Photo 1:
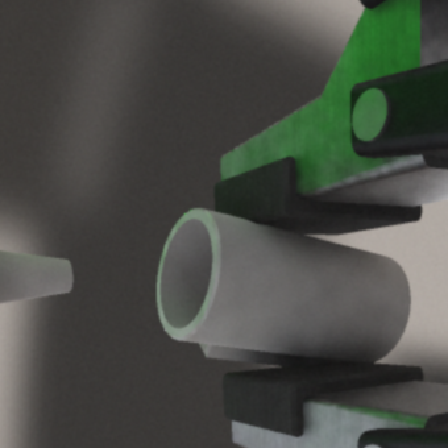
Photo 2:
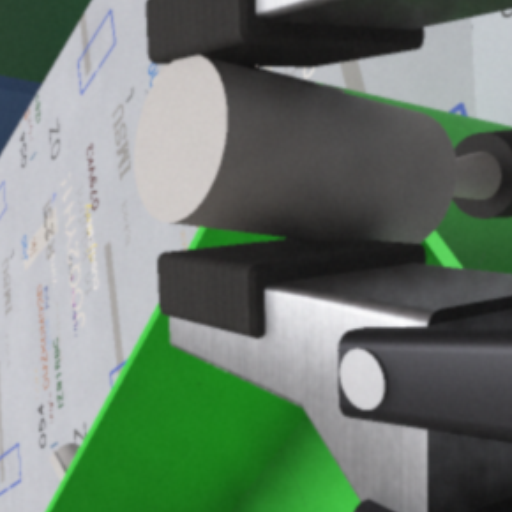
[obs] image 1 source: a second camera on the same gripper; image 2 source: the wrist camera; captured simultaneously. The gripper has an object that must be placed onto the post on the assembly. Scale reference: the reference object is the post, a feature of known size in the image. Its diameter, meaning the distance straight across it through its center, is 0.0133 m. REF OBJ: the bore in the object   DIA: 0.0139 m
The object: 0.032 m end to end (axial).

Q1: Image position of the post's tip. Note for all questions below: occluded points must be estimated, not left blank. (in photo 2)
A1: [432, 179]
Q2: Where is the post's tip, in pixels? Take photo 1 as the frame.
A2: [67, 275]
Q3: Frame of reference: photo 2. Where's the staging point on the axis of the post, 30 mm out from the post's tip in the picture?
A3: [252, 192]
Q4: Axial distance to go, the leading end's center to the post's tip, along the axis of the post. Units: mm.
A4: 12.9 mm
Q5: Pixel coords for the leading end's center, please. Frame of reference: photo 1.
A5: [184, 274]
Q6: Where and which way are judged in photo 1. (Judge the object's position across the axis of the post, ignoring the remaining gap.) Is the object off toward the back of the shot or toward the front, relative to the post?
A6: Toward the front
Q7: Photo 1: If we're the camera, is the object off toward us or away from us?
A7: toward us
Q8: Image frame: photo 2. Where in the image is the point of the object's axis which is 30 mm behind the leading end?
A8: [191, 141]
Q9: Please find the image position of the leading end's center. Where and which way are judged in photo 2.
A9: [400, 181]
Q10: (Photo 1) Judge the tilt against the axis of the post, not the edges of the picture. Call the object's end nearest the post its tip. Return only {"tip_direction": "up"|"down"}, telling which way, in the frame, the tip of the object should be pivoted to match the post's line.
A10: {"tip_direction": "down"}
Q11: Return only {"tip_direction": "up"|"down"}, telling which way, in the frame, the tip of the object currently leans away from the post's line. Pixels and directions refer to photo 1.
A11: {"tip_direction": "up"}
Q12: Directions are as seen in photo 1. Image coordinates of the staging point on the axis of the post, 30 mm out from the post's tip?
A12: [266, 272]
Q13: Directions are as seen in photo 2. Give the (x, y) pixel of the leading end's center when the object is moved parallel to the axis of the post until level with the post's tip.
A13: [472, 176]
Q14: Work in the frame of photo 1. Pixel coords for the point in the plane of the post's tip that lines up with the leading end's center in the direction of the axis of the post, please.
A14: [85, 275]
